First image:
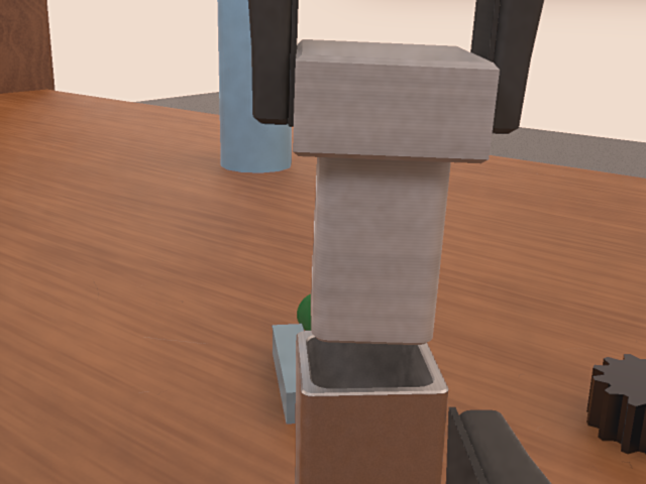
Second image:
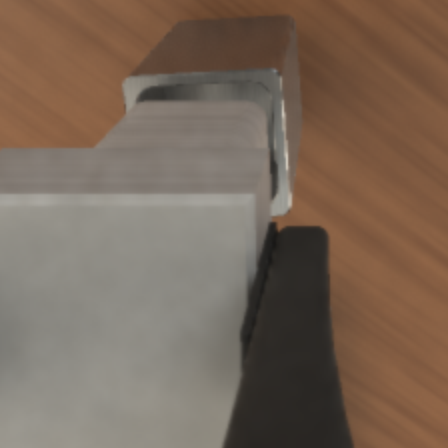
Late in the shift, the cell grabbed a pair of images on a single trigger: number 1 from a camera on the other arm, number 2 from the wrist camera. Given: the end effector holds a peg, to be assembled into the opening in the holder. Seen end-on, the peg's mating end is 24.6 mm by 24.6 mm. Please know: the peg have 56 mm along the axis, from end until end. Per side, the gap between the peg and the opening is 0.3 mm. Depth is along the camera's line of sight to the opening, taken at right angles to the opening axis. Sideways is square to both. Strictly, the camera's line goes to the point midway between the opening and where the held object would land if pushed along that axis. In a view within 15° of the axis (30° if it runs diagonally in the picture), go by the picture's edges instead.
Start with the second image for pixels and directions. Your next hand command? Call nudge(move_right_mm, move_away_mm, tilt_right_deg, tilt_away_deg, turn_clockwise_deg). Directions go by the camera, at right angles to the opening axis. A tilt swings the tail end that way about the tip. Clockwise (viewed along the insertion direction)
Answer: nudge(0.0, 0.2, 2, 1, -3)
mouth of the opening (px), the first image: (367, 358)
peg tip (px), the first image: (368, 319)
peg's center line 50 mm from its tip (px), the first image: (385, 82)
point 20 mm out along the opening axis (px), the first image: (370, 272)
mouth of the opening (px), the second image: (207, 148)
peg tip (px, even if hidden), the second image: (200, 165)
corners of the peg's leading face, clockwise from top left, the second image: (133, 104), (262, 104), (265, 225), (140, 225)
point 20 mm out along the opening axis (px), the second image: (189, 190)
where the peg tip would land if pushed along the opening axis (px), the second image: (208, 147)
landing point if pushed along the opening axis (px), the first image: (366, 358)
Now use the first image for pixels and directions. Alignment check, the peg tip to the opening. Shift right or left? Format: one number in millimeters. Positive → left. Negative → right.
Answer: -0.1
